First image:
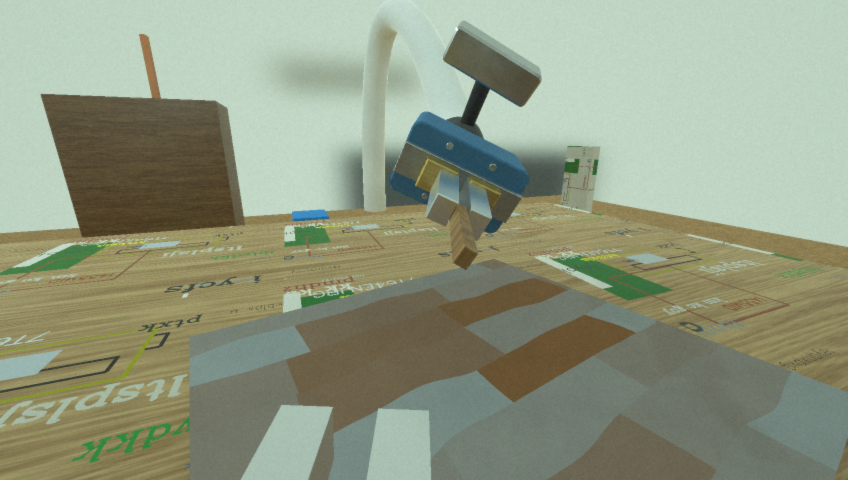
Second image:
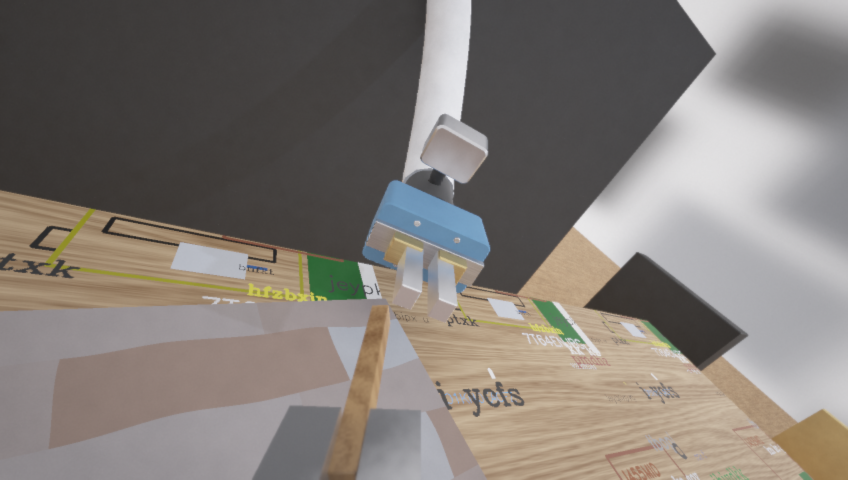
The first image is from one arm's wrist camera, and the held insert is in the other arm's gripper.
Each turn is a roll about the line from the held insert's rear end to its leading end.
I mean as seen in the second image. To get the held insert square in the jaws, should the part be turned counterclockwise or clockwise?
Clockwise
